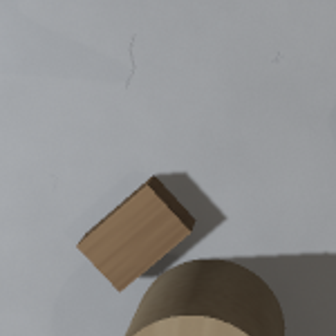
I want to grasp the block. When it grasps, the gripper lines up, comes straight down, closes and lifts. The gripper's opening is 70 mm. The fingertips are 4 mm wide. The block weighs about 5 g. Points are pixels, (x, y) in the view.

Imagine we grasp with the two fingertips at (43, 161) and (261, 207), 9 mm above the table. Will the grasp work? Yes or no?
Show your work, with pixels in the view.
Way in: clear.
The fingers overlap it by 4 mm from their tips.
They meet a corner or a slope.
That's too steep for friction to hold.
Answer: No
